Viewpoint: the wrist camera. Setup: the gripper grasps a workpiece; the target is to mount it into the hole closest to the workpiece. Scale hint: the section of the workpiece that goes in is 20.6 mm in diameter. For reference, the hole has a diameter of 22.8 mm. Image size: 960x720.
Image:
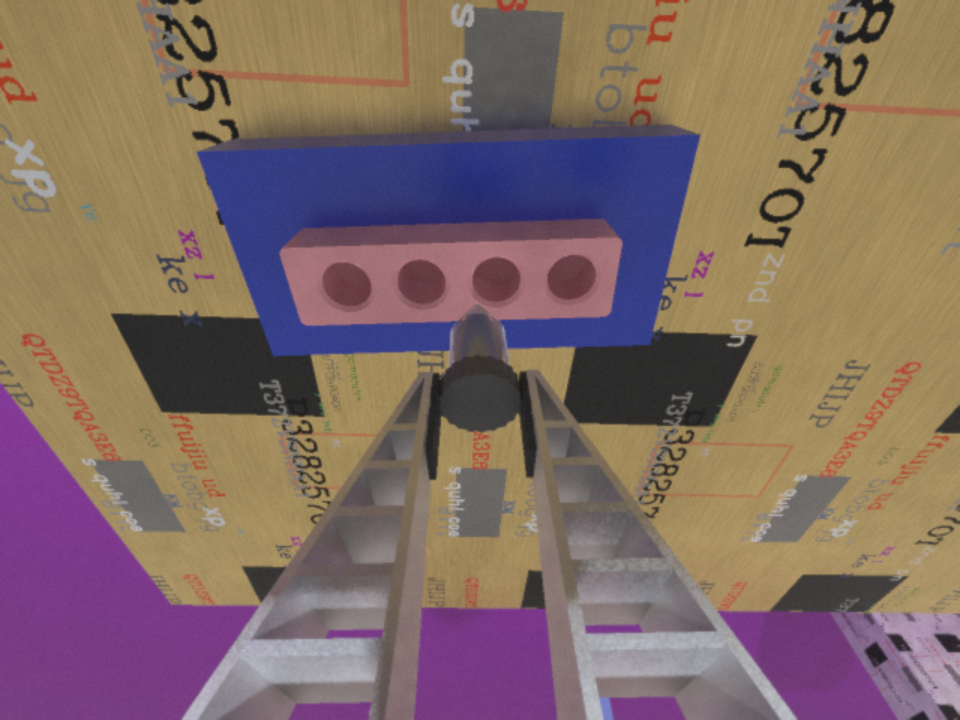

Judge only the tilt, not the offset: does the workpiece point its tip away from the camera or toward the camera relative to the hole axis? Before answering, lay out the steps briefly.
Tip at (476, 309)
50 mm back along its center line: (480, 396)
If it were straight, that would be at (477, 387)
The difference has a component of 9.0 px away from the camera
At about 2.46 px/mm, that's 9.0 / 2.46 = 3.7 mm
Its rear end leans asin(3.7 / 50) = 4° that way, so its tip points toward the camera
=> Toward
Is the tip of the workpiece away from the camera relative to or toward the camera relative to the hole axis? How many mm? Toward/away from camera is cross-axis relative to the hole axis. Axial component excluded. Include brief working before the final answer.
Tip at (476, 309), hole at (496, 282)
Gap along the axis ≈ 30.1 mm
Pushed straight in, it lands at (476, 278)
Its miss has a component of 5.0 px toward the camera
Scale that way ≈ 1.98 px/mm
Offset = 5.0 / 1.98 = 2.5 mm
=> Toward, 2.5 mm
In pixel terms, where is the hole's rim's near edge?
(495, 259)
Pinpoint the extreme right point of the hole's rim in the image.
(520, 280)
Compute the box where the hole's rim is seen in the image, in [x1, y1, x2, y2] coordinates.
[472, 259, 520, 303]
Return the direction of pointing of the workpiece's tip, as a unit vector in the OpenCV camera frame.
[-0.03, -0.64, 0.77]
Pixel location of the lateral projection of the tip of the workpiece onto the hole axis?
(499, 314)
